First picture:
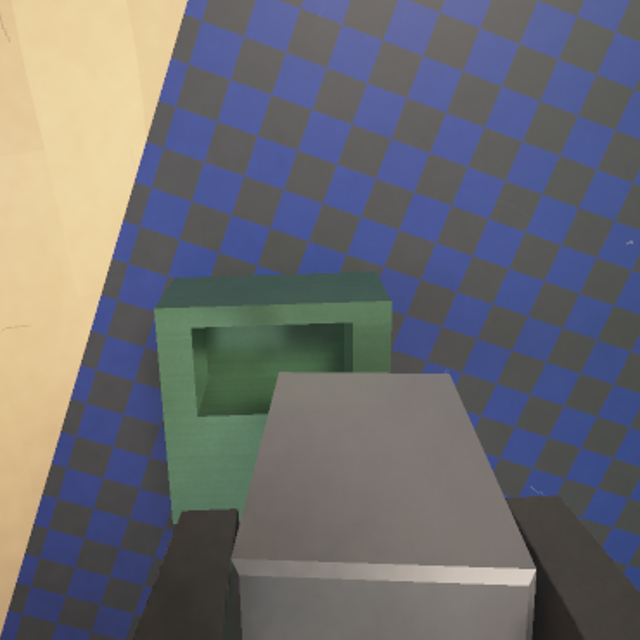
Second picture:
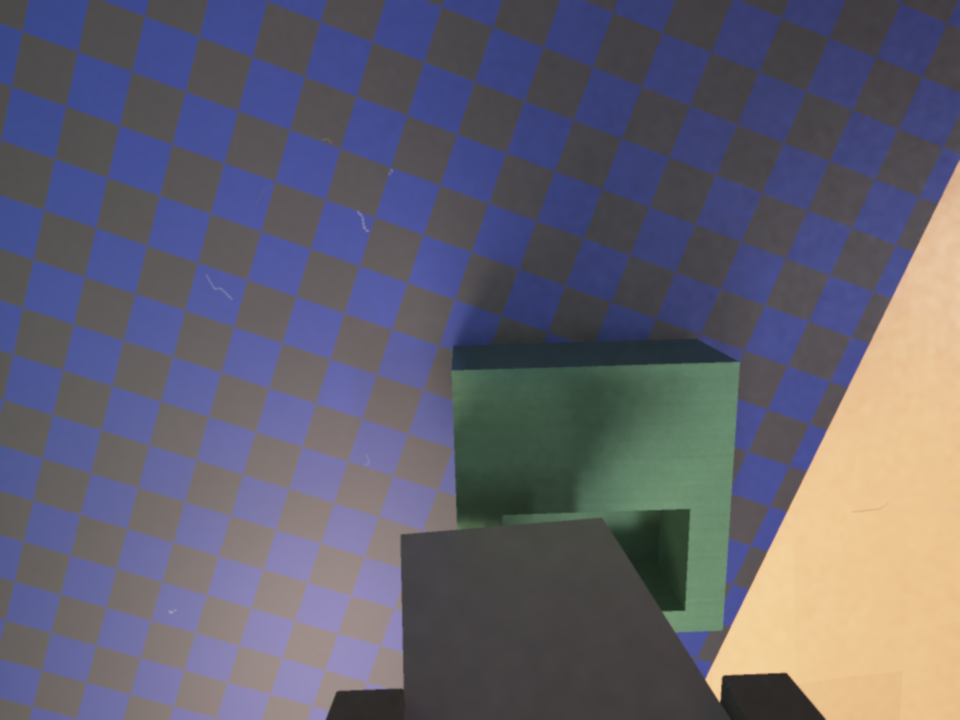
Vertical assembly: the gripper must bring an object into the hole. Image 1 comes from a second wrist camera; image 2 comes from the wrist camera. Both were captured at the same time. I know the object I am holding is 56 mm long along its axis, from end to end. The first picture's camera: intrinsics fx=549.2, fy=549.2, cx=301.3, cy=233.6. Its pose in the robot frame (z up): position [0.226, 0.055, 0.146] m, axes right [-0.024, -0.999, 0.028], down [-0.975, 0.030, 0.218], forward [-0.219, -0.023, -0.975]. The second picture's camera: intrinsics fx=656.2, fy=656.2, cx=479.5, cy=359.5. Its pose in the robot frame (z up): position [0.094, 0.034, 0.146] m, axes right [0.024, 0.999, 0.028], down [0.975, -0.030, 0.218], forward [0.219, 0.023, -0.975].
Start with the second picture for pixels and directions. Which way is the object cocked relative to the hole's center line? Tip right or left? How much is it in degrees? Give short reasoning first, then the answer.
Tip at [502, 575]
30 mm back along its center line: [536, 695]
If it were straight, that would be at [516, 690]
The difference has a component of 18.6 px right
At about 7.09 px/mm, that's 18.6 / 7.09 = 2.6 mm
Its tail end leans asin(2.6 / 30) = 5° that way, so its tip points left
Final answer: left, 5°

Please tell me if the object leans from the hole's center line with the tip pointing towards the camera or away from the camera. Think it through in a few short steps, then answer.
Tip at [502, 575]
30 mm back along its center line: [536, 695]
If it were straight, that would be at [516, 690]
The difference has a component of 10.8 px away from the camera
At about 6.14 px/mm, that's 10.8 / 6.14 = 1.8 mm
Its tail end leans asin(1.8 / 30) = 3° that way, so its tip points towards the camera
Final answer: towards

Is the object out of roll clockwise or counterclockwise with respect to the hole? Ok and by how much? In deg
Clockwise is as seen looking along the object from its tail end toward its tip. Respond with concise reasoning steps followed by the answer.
Across its tip, its midline runs from [409, 583] to [592, 567]
Matched to the hole, that would run from [409, 583] to [592, 567]
So it's rolled about 0°
Final answer: 0°

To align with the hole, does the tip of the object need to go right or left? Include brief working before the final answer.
Tip at [502, 575], hole at [595, 564]
Gap along the axis ≈ 12.4 mm
Pushed straight in, it lands at [498, 542]
Its miss has a component of 88.6 px left
Scale that way ≈ 4.88 px/mm
Offset = 88.6 / 4.88 = 18.2 mm
Final answer: right

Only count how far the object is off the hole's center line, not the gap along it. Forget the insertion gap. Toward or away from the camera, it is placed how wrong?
Too much toward the camera

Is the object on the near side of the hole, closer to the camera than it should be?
Yes
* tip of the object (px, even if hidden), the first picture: [363, 416]
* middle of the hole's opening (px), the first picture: [273, 370]
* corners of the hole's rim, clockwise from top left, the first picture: [190, 327], [352, 322], [352, 411], [197, 416]
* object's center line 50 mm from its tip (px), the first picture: [377, 608]
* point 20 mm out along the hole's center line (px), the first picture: [271, 415]
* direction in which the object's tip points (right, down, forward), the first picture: [0.07, -0.18, 0.98]
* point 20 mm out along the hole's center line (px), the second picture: [618, 623]
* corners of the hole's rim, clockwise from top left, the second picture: [502, 515], [690, 508], [685, 610], [504, 617]
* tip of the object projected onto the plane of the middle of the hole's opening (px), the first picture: [356, 388]
